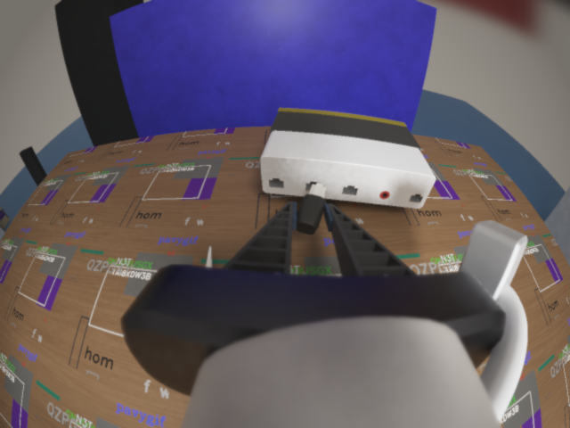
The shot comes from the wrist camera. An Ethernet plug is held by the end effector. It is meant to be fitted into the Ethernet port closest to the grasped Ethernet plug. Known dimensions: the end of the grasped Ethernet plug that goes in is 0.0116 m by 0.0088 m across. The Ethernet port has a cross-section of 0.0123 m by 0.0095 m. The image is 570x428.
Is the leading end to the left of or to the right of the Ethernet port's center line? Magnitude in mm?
5.0 mm right

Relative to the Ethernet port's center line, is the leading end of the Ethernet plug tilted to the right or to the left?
right

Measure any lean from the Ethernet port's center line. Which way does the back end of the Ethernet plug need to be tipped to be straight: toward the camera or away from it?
The back end needs to be tipped toward the camera.

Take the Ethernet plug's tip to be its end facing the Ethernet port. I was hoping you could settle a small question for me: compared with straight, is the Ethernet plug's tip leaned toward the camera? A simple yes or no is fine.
Yes

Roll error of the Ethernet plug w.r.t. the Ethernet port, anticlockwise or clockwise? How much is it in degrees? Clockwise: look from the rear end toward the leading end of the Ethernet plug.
0.7° clockwise

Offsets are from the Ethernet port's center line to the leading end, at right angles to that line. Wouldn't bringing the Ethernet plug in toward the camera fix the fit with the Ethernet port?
No

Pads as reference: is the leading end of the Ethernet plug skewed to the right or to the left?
right

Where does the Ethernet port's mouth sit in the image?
x=313, y=187

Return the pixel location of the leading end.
x=319, y=188

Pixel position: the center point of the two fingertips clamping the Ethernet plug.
x=310, y=208

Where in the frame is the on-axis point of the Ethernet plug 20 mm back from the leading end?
x=313, y=205

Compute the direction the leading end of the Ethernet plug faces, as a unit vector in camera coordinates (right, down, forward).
[0.33, -0.71, 0.62]

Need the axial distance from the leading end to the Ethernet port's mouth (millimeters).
8.9

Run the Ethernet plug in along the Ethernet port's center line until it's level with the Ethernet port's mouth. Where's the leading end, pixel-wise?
x=319, y=181

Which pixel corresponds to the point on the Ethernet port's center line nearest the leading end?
x=312, y=194

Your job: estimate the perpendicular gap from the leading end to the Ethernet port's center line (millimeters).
8.1
